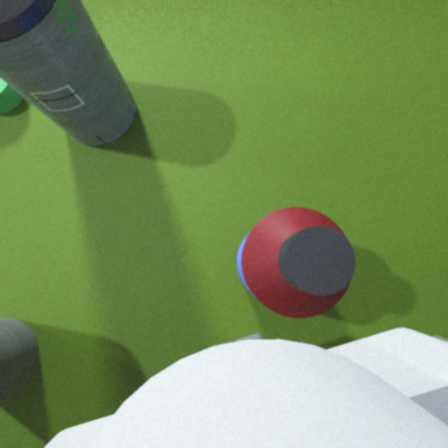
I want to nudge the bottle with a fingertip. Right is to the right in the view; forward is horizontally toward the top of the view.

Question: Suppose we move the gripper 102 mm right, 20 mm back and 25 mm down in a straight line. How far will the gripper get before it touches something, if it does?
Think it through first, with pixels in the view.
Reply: Path of the gripper's tip: (240, 363) to (435, 388)
Height above the table: 102 mm to 77 mm
Nothing is in the way.
Answer: All the way
